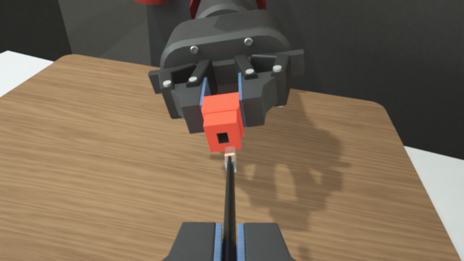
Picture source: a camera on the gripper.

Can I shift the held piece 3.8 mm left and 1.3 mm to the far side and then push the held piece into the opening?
Not yet. Swing the held piece's rear end 10 degrees to the far side, pivoting on its tip. Then make that move, and slide it straight in.
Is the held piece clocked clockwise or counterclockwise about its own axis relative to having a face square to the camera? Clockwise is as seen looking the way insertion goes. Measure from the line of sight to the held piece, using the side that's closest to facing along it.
Counterclockwise
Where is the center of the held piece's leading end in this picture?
(230, 151)
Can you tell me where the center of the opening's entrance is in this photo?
(222, 138)
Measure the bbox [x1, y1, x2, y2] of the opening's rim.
[216, 132, 229, 143]
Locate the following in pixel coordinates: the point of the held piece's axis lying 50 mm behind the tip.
(229, 246)
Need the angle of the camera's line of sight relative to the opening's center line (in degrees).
41 degrees
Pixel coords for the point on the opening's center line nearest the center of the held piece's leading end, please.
(222, 153)
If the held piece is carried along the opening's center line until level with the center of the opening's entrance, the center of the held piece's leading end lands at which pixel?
(230, 136)
